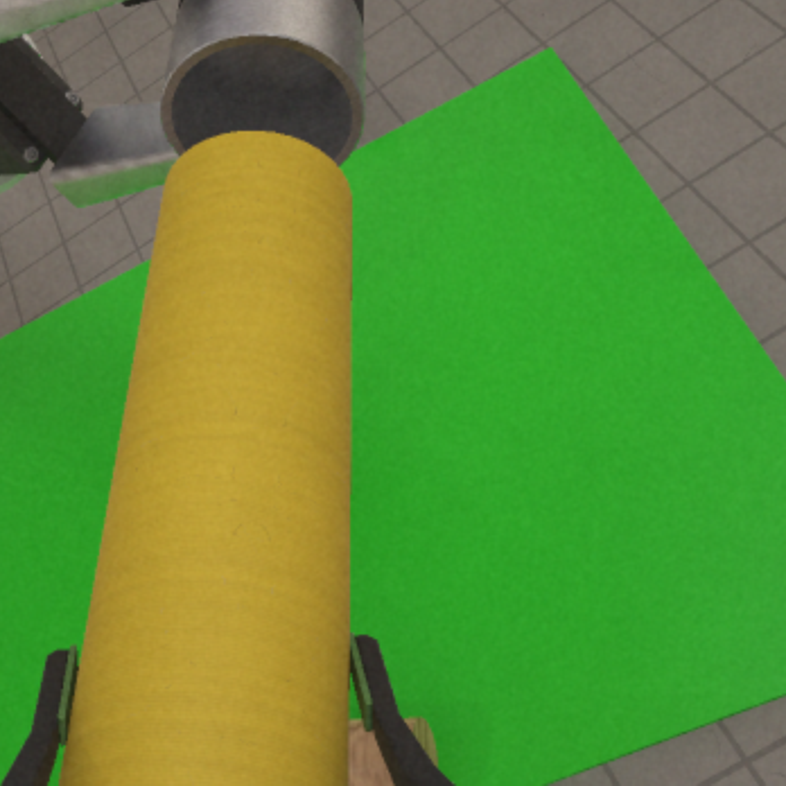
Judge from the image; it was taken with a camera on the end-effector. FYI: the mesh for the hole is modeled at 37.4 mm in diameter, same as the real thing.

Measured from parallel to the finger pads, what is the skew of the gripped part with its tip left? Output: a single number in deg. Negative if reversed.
-8
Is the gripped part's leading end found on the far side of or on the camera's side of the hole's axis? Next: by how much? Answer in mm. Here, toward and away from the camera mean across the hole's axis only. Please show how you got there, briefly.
Tip at (257, 202), hole at (261, 118)
Gap along the axis ≈ 21.5 mm
Pushed straight in, it lands at (263, 131)
Its miss has a component of 12.4 px away from the camera
Scale that way ≈ 3.72 px/mm
Offset = 12.4 / 3.72 = 3.3 mm
Answer: Far side, 3.3 mm
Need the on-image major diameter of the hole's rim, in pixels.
181 px
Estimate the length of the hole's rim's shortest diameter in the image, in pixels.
140 px
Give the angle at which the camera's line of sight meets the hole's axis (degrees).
40°
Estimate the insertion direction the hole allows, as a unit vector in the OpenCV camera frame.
[0.09, -0.72, 0.69]
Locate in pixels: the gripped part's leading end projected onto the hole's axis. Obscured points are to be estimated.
(254, 190)
